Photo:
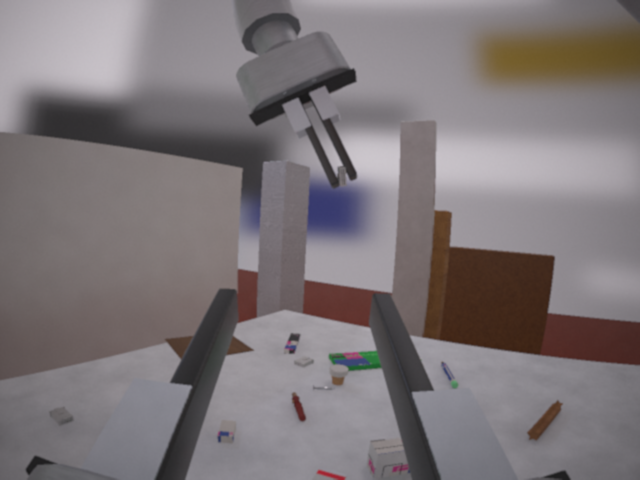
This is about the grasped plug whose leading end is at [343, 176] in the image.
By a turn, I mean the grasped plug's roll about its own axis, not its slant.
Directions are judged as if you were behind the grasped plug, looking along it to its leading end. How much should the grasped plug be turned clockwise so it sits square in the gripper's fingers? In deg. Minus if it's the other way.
19.8
